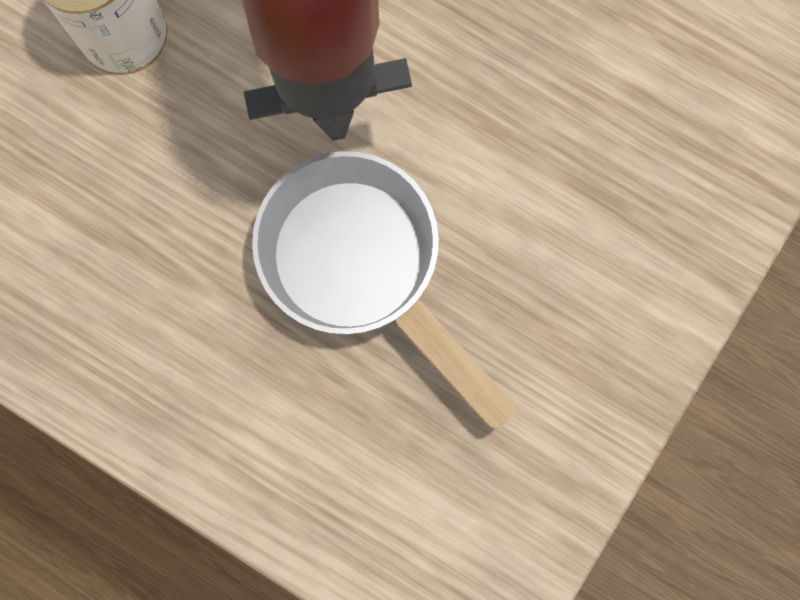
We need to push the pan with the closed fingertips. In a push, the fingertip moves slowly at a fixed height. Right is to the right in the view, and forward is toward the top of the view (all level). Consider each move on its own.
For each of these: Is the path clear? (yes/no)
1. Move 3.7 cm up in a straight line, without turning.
yes
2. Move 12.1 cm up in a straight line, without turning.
yes
